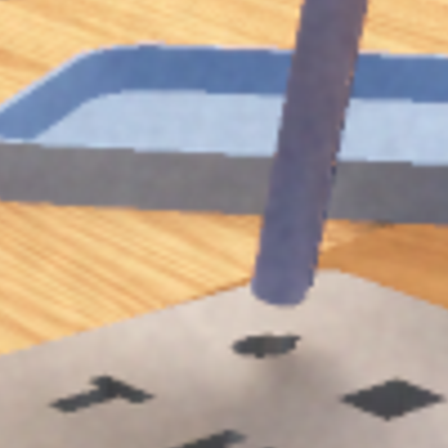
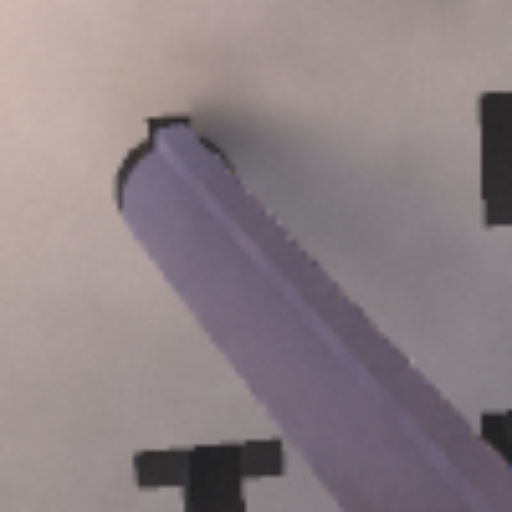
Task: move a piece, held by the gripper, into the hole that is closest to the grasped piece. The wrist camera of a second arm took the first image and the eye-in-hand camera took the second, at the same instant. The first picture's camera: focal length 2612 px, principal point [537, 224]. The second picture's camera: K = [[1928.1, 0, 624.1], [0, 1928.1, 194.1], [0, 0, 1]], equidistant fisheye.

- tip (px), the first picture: [278, 290]
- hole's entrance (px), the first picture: [263, 345]
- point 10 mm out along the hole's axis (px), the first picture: [260, 270]
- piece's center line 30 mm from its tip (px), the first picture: [318, 81]
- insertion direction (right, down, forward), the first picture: [0.01, 0.95, 0.30]
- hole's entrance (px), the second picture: [176, 189]
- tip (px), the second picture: [177, 197]
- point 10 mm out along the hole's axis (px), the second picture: [177, 257]
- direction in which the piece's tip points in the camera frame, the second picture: [-0.50, -0.36, 0.79]
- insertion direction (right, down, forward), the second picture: [-0.21, -0.42, 0.88]
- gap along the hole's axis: 0.68 cm
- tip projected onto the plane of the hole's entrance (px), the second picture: [176, 154]
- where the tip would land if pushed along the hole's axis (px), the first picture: [280, 341]
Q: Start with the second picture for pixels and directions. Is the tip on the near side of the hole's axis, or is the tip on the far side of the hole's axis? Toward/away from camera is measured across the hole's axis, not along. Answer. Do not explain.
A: near side
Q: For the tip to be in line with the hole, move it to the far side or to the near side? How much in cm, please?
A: far side, 0.25 cm
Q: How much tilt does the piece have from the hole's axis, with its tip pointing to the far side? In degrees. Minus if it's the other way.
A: +2
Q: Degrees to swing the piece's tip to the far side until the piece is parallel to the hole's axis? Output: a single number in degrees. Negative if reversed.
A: -2
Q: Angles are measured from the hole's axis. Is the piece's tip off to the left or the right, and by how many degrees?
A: The left, 17°
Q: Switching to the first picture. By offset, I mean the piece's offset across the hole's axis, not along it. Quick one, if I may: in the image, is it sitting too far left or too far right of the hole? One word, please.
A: right
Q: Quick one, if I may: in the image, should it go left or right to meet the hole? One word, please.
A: left
